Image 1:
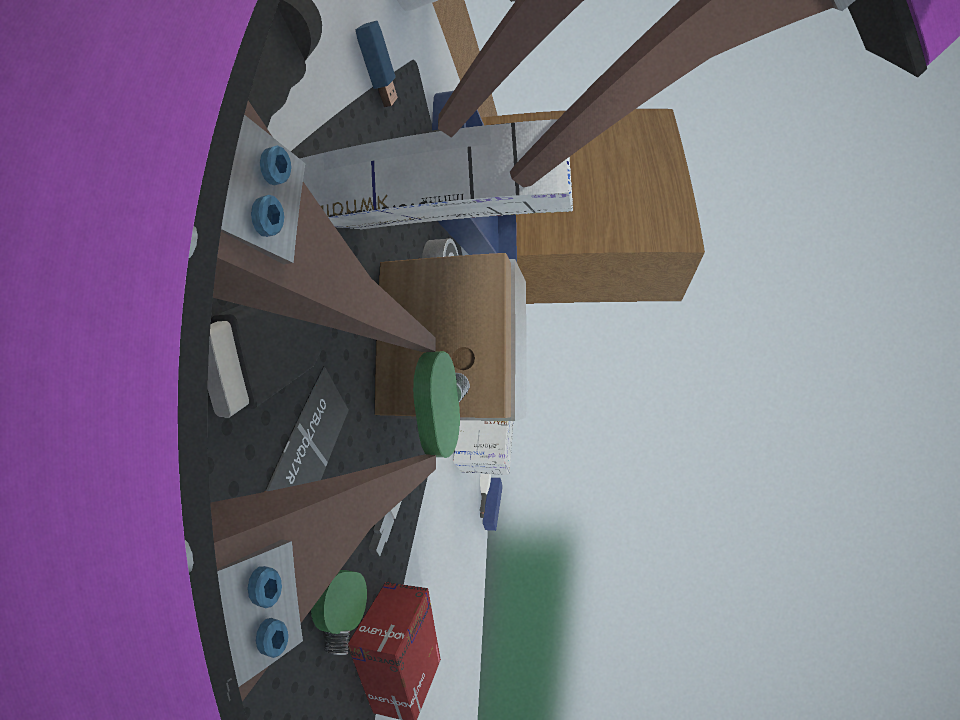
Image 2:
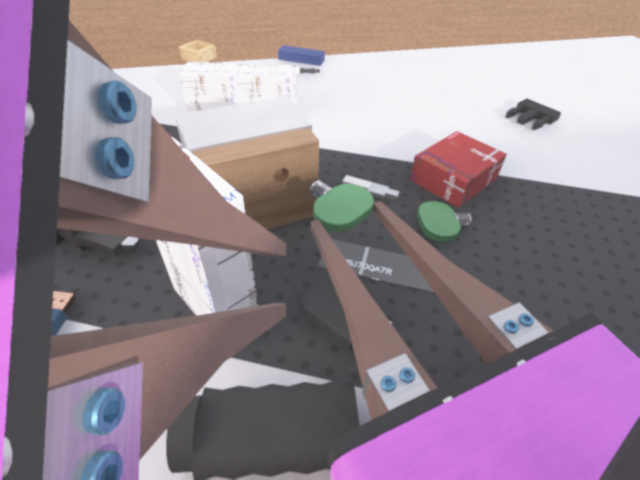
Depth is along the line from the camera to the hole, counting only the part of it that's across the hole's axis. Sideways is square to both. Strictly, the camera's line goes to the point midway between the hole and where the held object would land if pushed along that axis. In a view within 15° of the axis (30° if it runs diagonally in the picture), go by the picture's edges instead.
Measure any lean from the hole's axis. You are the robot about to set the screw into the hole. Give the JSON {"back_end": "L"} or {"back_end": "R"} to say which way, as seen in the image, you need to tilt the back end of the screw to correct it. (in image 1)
{"back_end": "R"}

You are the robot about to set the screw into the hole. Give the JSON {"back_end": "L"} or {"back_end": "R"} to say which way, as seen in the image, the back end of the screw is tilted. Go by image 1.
{"back_end": "L"}

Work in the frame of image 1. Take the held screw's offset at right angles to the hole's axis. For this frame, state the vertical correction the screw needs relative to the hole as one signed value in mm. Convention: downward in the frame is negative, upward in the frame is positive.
+12.3 mm

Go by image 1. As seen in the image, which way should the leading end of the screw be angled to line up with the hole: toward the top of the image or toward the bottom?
bottom

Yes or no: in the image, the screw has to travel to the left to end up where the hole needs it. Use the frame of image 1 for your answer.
Yes
